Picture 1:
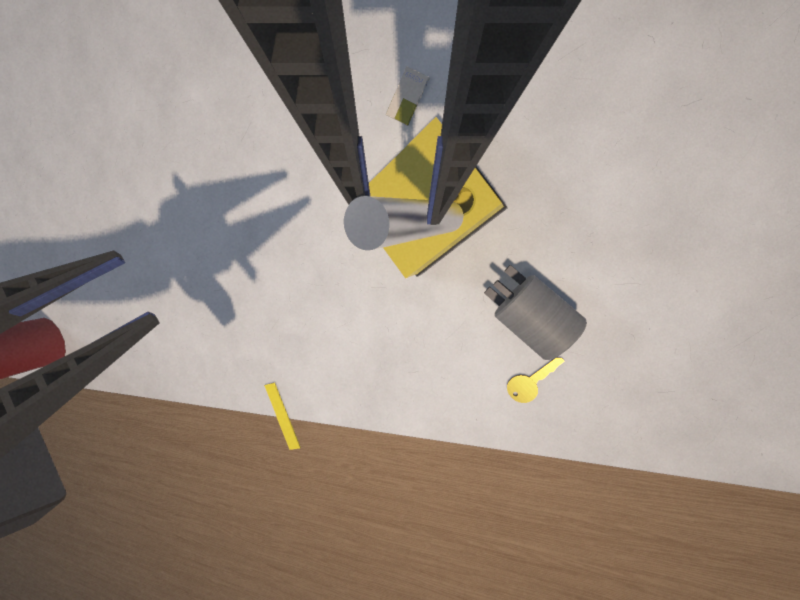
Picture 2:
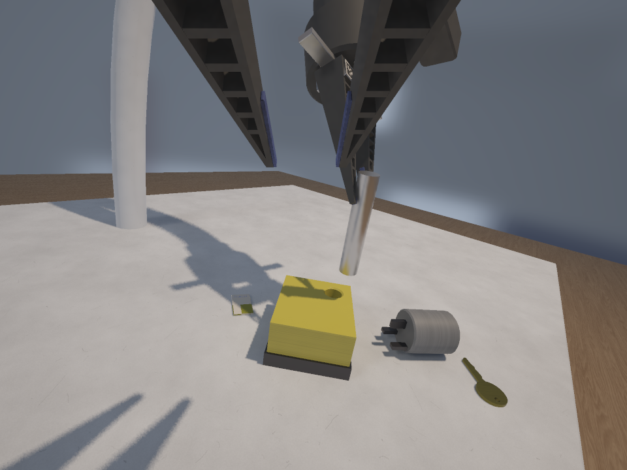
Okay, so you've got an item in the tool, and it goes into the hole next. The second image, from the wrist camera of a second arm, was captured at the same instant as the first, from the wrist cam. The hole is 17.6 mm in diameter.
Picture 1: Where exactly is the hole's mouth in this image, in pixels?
(459, 200)
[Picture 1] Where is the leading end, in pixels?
(448, 217)
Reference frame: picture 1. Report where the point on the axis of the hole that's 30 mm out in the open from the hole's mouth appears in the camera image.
(451, 195)
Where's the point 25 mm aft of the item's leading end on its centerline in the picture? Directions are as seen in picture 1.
(434, 218)
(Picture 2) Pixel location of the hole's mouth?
(333, 292)
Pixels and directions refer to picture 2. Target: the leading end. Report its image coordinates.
(348, 270)
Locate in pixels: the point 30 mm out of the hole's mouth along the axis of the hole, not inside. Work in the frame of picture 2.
(338, 265)
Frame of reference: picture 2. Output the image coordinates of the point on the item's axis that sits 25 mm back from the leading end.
(353, 247)
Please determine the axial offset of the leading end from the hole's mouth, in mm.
30.5
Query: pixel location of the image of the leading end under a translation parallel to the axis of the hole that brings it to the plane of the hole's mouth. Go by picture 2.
(342, 298)
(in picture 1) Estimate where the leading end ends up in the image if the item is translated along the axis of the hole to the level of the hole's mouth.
(457, 219)
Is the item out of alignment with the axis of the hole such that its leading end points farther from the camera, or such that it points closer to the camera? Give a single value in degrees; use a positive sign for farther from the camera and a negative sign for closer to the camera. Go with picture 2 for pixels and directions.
7
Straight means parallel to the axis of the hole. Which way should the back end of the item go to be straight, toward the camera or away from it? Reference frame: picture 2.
Away from the camera, by 7°.
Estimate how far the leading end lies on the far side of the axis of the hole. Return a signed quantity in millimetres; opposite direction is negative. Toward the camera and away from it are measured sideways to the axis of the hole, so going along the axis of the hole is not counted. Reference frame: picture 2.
-7.1
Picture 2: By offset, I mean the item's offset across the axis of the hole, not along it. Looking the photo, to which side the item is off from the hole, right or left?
Right
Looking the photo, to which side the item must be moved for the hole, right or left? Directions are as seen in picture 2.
Left
